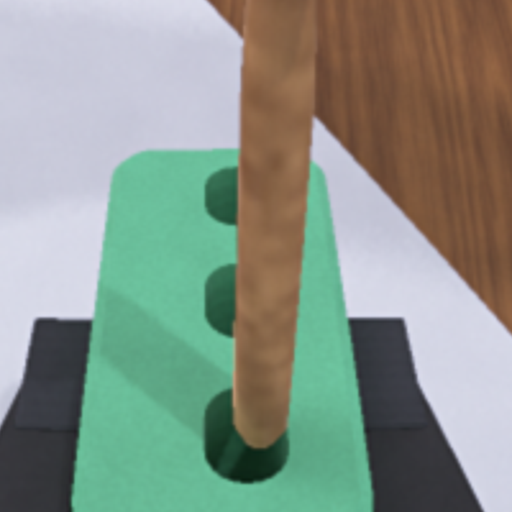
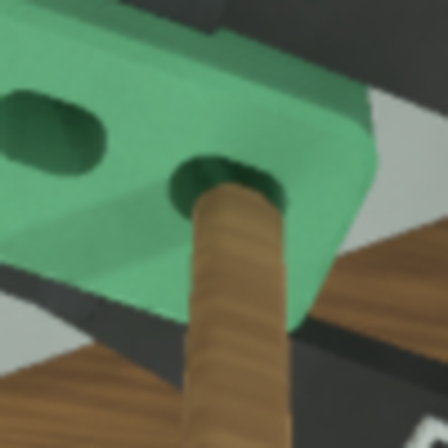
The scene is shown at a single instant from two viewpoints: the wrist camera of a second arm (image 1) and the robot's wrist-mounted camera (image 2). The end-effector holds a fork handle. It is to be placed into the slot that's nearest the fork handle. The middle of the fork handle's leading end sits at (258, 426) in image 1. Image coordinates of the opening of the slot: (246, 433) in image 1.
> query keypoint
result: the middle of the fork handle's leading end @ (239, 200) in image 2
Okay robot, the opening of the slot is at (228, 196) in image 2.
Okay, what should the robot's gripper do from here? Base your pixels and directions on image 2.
It's lined up and straight, so push it straight in.
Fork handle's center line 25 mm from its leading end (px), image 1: (268, 263)
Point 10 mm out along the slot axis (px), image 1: (248, 377)
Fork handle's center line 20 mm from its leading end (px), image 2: (238, 297)
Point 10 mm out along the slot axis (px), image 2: (227, 242)
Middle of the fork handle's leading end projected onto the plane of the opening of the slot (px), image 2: (239, 190)
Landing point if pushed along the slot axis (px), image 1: (258, 439)
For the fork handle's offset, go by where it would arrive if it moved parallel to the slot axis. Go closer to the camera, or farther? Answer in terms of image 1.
Farther.
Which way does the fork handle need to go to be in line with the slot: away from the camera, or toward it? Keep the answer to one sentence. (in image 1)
It needs to go away from the camera.
